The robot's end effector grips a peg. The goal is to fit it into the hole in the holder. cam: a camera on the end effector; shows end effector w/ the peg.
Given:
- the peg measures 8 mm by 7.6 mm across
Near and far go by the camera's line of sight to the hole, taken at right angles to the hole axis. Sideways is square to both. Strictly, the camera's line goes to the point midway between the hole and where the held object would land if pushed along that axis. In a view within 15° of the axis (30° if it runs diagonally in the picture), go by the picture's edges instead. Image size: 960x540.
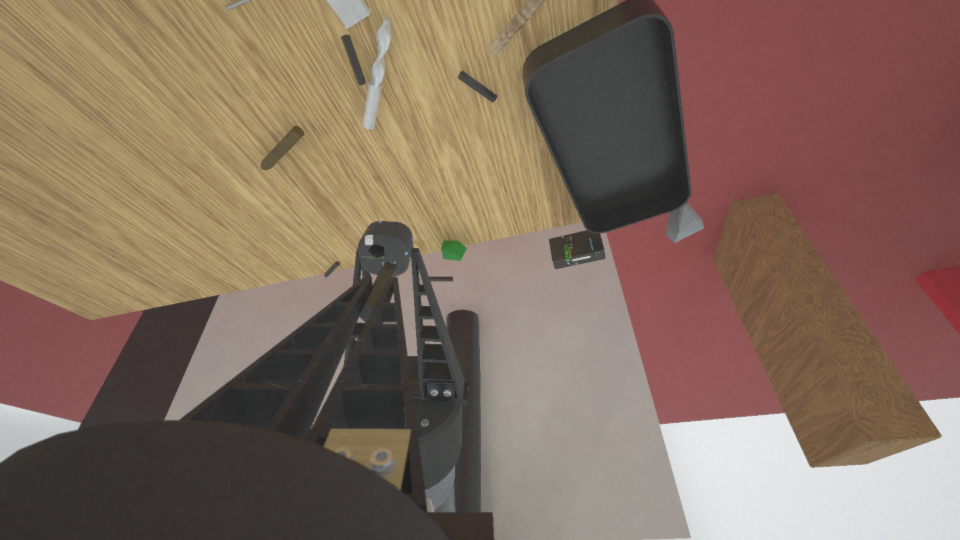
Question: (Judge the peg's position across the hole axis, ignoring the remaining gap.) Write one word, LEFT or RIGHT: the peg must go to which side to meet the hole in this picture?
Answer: LEFT
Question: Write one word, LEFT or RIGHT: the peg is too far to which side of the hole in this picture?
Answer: RIGHT
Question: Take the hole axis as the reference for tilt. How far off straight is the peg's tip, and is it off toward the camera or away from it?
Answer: 9°, away from the camera
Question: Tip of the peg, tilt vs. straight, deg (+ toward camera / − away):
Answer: -9°
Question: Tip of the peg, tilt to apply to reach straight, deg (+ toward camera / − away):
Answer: 9°
